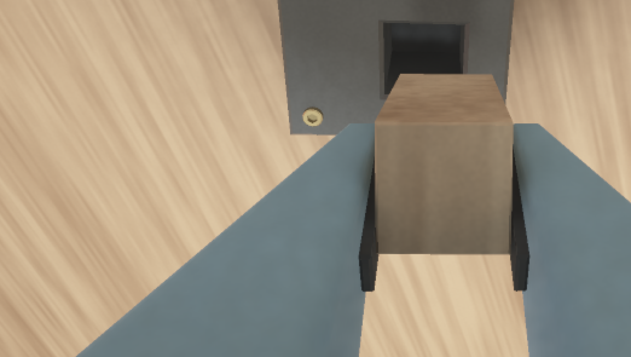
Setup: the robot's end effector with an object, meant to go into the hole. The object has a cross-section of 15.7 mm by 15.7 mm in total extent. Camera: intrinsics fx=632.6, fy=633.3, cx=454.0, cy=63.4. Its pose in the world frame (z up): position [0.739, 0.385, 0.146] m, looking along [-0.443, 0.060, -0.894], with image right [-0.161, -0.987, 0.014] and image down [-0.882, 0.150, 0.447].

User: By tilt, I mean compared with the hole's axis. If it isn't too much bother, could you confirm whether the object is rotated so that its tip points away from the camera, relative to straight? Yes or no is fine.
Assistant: Yes
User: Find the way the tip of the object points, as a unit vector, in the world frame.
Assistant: [-0.32, 0.05, -0.94]
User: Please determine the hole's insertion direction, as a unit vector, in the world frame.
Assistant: [0.00, 0.00, -1.00]
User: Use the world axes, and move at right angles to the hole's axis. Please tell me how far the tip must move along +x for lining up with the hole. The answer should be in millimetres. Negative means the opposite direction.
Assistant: 0.7
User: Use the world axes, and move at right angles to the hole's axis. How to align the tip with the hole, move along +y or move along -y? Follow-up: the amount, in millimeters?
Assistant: 4.5 mm +y
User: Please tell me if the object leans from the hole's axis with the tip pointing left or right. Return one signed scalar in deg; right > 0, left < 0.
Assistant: 1.2
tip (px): x=446, y=118
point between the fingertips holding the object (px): x=444, y=138
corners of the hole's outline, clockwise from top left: x=382, y=24, x=465, y=26, x=462, y=98, x=384, y=96
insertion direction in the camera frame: [-0.01, -0.45, 0.89]
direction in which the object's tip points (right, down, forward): [-0.01, -0.13, 0.99]
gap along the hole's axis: 22.0 mm
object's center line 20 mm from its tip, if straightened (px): x=446, y=191
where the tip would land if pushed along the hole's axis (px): x=445, y=62
